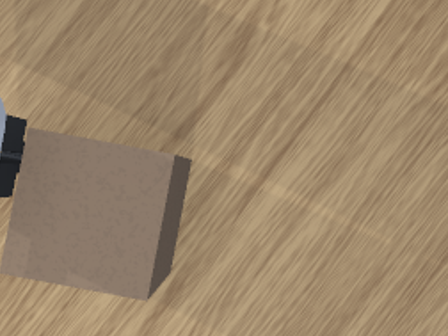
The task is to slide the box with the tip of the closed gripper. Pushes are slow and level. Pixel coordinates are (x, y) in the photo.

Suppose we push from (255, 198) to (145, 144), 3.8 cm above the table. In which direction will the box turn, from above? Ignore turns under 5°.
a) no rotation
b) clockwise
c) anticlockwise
c
